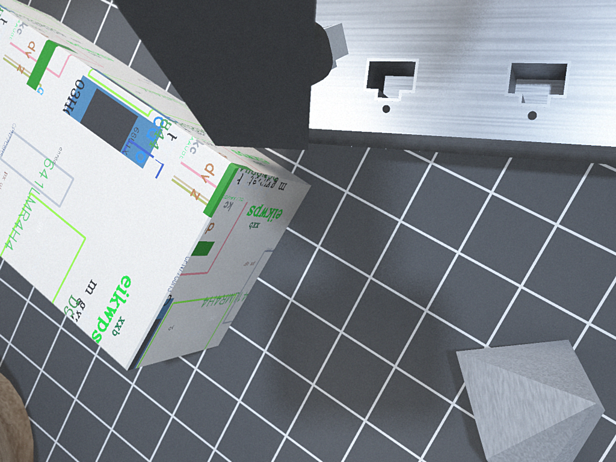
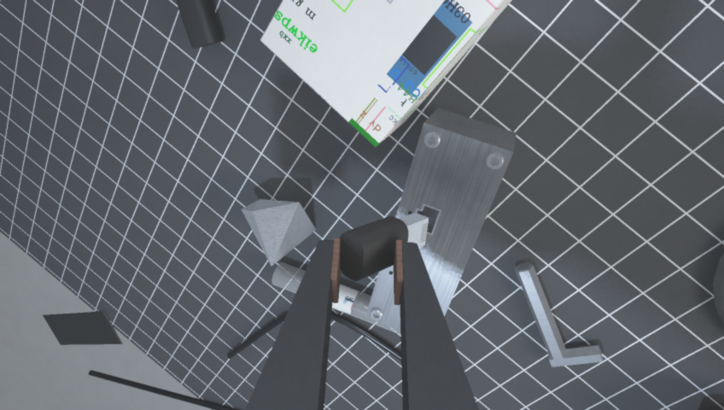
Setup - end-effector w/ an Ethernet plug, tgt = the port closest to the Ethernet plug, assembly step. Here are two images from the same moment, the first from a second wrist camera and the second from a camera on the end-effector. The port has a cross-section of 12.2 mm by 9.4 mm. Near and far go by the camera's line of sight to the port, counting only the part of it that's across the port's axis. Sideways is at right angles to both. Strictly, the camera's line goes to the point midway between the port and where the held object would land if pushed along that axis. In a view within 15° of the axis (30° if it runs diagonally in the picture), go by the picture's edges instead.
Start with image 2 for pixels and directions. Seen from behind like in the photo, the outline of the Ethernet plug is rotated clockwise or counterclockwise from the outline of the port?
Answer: counterclockwise
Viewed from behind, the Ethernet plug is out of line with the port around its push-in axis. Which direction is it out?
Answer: Counterclockwise
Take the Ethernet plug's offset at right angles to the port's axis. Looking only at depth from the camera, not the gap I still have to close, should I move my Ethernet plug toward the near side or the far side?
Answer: Toward the far side.
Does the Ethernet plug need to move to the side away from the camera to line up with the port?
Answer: Yes
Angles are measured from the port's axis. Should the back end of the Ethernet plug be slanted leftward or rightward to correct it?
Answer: It should be slanted rightward.
